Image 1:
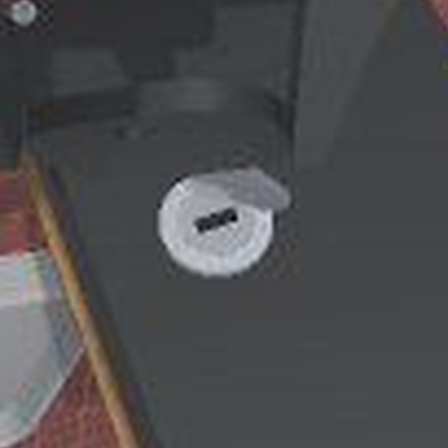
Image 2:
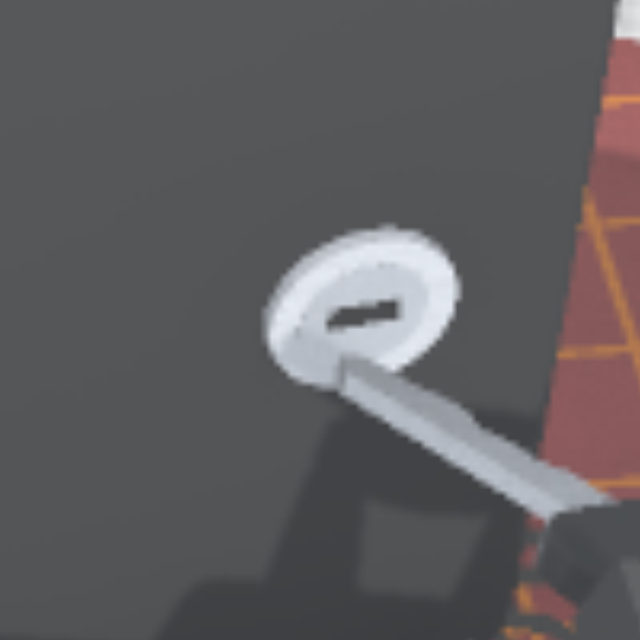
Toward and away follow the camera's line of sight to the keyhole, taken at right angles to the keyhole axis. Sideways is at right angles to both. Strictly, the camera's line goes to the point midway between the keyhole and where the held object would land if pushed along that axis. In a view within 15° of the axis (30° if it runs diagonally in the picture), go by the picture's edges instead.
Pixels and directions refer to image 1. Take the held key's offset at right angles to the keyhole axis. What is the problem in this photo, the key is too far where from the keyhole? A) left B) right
B
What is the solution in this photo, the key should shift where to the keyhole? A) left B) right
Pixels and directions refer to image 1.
A
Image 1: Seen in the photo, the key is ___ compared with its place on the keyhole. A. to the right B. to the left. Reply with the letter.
A
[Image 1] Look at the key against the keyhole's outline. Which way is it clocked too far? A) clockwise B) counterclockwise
A
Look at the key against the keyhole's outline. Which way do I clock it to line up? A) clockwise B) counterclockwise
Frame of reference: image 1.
B
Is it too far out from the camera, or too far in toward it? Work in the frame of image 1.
Too far in toward the camera, 2.1 mm.
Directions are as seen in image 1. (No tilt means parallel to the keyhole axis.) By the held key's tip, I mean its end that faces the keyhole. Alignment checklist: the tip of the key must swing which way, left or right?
left
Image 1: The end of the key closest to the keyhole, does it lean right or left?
It leans right.
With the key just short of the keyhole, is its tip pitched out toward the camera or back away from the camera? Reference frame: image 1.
Back away from the camera
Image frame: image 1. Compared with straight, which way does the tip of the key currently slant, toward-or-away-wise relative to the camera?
Away from the camera
